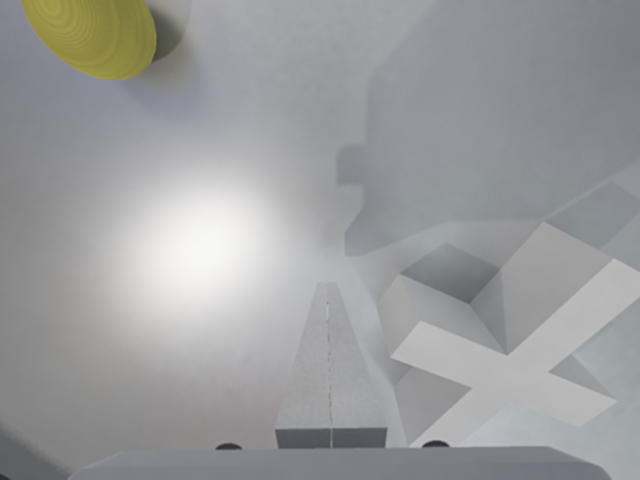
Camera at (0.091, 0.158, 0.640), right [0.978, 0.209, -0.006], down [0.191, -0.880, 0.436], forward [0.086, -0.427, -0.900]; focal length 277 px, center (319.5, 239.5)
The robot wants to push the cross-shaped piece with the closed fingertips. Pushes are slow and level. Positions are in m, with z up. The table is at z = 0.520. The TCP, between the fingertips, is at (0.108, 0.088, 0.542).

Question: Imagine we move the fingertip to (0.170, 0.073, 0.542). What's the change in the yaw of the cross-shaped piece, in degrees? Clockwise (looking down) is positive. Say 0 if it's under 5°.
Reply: 0

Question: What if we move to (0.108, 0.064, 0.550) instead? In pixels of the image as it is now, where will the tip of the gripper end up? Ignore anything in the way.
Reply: (315, 345)

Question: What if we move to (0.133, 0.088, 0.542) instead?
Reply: (381, 302)

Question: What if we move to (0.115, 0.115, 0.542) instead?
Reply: (359, 240)

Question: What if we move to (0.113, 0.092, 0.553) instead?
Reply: (341, 303)
